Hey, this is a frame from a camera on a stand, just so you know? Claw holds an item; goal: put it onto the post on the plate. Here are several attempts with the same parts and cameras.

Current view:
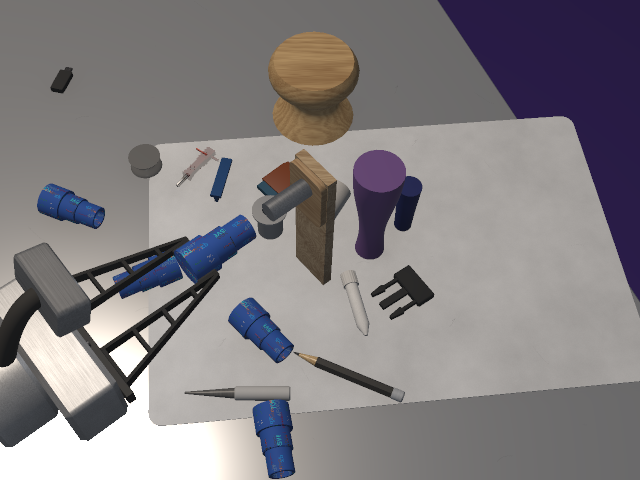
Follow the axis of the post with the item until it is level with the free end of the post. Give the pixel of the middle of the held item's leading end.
(268, 212)

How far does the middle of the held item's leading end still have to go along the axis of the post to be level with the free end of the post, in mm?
20 mm

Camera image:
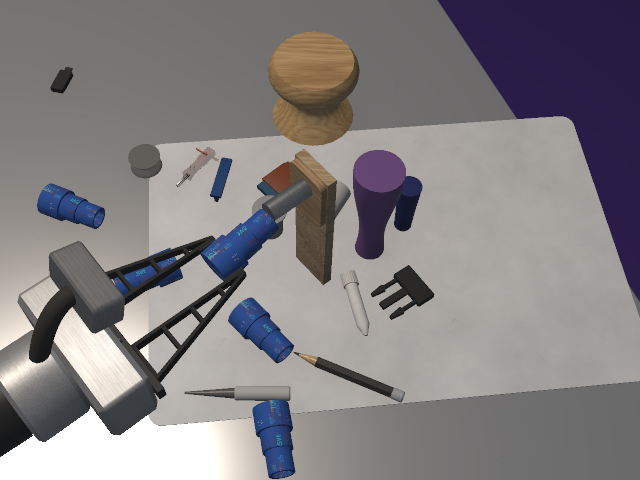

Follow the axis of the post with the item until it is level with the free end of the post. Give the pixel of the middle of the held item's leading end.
(271, 218)

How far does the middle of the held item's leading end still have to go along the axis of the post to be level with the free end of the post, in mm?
2 mm

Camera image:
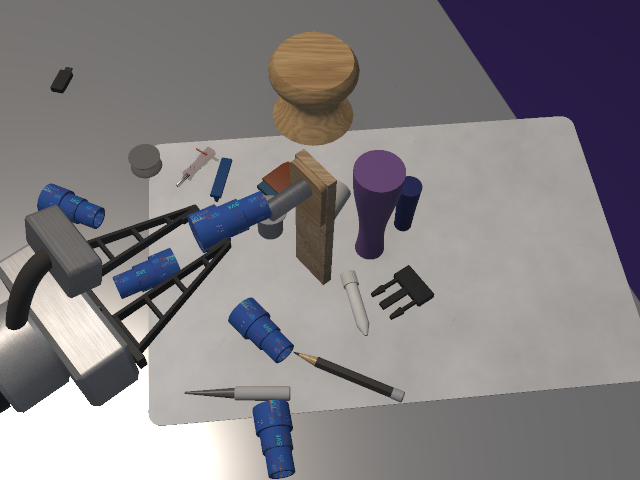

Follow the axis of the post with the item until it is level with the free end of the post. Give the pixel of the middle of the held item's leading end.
(267, 202)

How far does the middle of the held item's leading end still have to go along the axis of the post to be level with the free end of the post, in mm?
2 mm

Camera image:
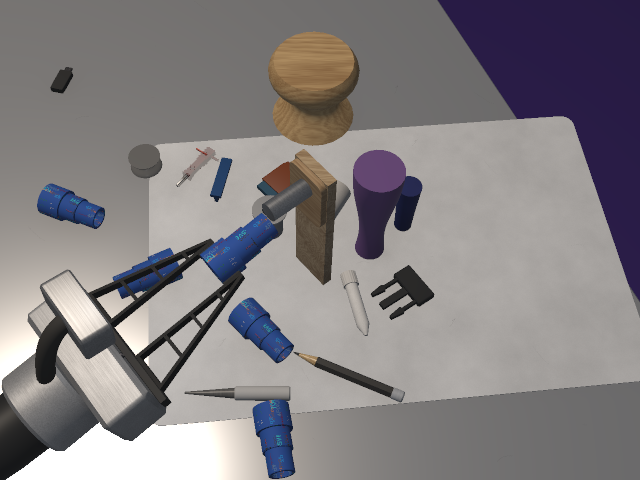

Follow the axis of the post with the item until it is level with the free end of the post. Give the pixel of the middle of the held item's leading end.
(272, 222)

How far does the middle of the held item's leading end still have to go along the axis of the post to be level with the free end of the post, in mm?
2 mm

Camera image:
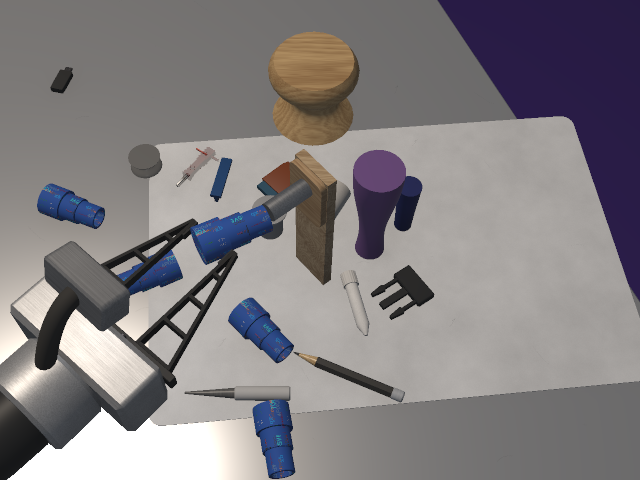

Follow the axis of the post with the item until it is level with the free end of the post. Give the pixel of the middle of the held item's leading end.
(270, 215)

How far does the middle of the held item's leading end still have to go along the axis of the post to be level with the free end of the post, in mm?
3 mm

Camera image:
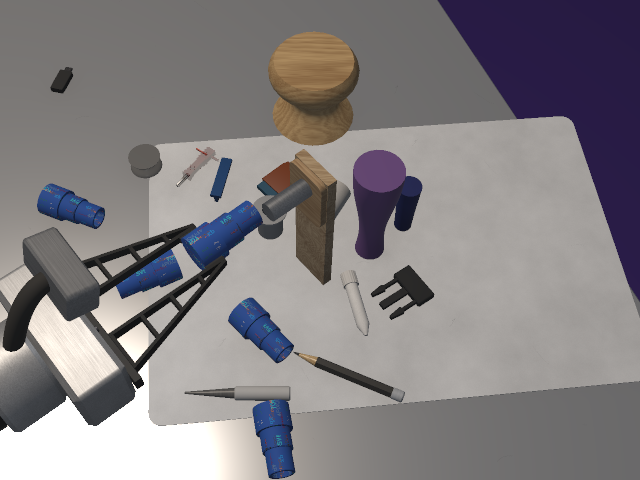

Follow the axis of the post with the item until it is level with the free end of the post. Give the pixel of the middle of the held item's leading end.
(264, 205)

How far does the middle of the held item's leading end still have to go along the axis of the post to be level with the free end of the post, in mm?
10 mm
